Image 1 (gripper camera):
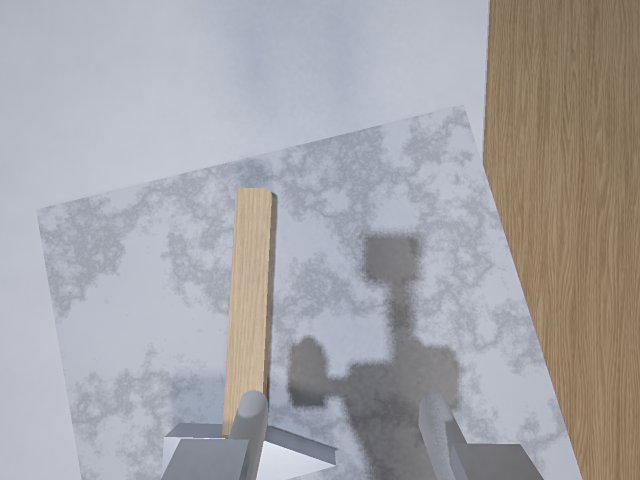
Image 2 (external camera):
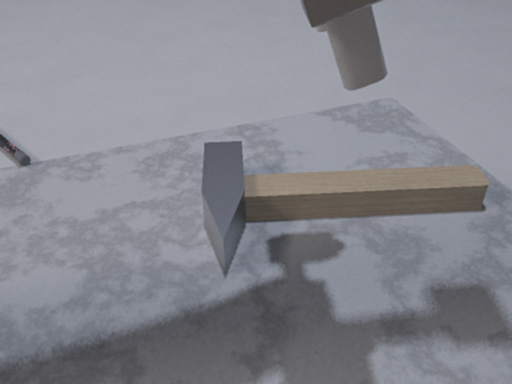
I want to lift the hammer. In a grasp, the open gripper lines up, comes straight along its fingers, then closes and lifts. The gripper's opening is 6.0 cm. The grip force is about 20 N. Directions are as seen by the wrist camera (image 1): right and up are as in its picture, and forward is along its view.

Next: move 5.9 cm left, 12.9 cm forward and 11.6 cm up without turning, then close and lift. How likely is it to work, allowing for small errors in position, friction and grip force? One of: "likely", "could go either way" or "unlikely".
unlikely
